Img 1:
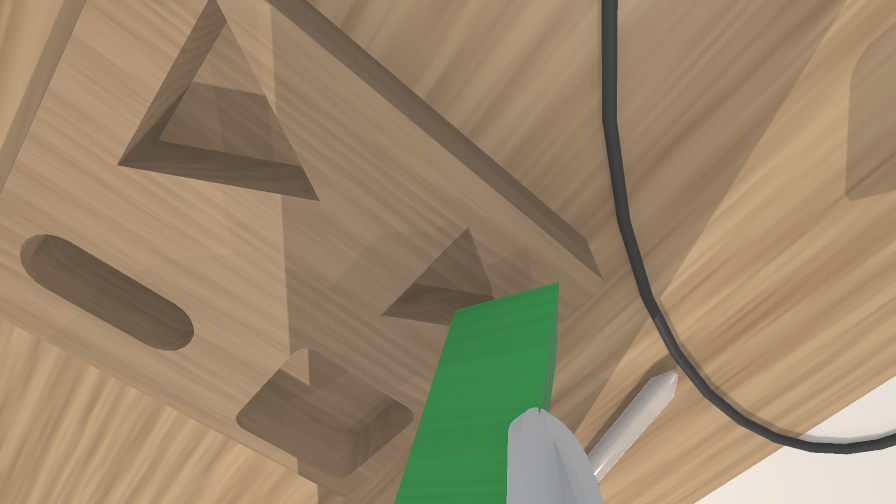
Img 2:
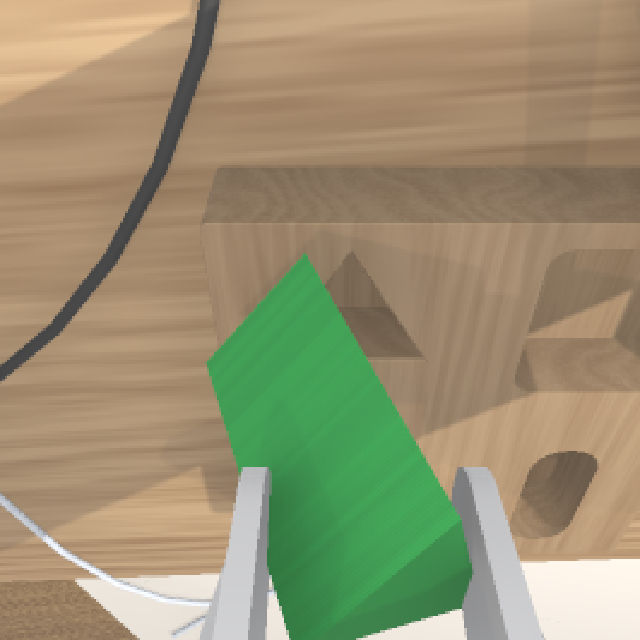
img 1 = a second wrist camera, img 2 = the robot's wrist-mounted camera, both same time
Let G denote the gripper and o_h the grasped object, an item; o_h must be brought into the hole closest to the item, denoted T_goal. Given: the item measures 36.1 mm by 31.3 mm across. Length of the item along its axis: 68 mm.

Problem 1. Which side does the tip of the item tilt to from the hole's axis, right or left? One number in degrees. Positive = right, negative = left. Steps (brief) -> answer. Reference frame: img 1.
Tip at (522, 318)
50 mm back along its center line: (489, 485)
If it were straight, that would be at (543, 459)
The difference has a component of 54.5 px left
At about 4.47 px/mm, that's 54.5 / 4.47 = 12.2 mm
Its rear end leans asin(12.2 / 50) = 14° that way, so its tip points right
Answer: +14

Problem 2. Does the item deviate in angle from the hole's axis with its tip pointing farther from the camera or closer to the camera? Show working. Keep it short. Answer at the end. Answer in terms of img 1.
If it were straight, the item would be seen about 37° from end-on
It's seen about 52° from end-on
Its rear end leans 52 - 37 = 15° farther from the camera, so its tip points closer to the camera
Answer: Closer

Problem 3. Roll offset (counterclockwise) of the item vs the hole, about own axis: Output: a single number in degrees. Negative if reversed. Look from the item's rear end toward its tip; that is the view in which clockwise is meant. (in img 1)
-15

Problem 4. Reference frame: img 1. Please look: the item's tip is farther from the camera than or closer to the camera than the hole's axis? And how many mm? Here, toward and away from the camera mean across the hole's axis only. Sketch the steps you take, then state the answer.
Img 1: tip at (522, 318), hole at (452, 296)
Img 2: tip at (286, 325), hole at (348, 327)
Let g be the gap along the axis, d the offset away from img 1's camera, and s the offset to the right in img 1
s ≈ 21.3 mm
In img 1 it looks 5.7 mm out along the axis: 0.57 g + 0.82 d - 0.09 s = 5.7
In img 2 it looks -1.1 mm out along the axis: 0.69 g - 0.49 d - 0.54 s = -1.1
Solving: g = 14.5 mm, d = -0.8 mm
Answer: Closer, 0.8 mm
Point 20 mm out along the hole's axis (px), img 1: (450, 335)
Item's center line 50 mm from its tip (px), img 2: (369, 501)
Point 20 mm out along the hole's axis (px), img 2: (350, 383)
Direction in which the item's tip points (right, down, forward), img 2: [-0.35, -0.61, 0.71]
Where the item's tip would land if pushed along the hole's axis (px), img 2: (289, 287)
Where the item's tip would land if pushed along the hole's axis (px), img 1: (518, 291)

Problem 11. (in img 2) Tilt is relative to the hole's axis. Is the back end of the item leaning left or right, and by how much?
Right, 20°
